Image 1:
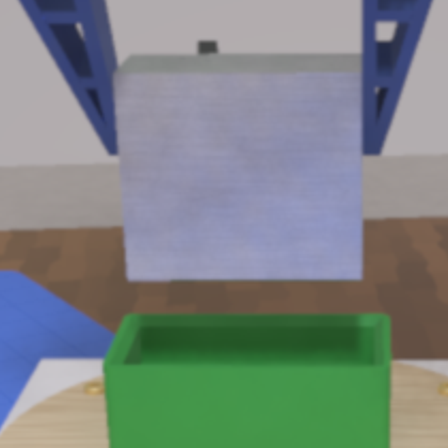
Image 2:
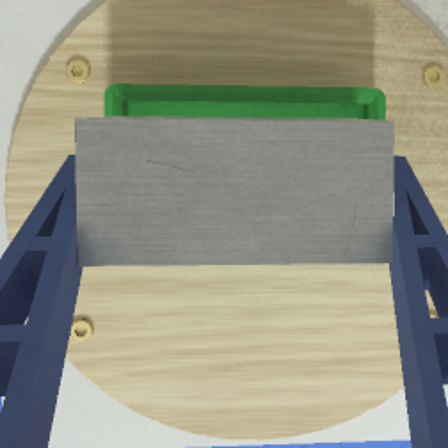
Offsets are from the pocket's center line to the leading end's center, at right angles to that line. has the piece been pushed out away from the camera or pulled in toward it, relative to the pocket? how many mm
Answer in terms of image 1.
pulled in toward the camera, 1 mm
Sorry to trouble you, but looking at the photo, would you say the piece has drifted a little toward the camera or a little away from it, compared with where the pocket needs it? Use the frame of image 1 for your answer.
toward
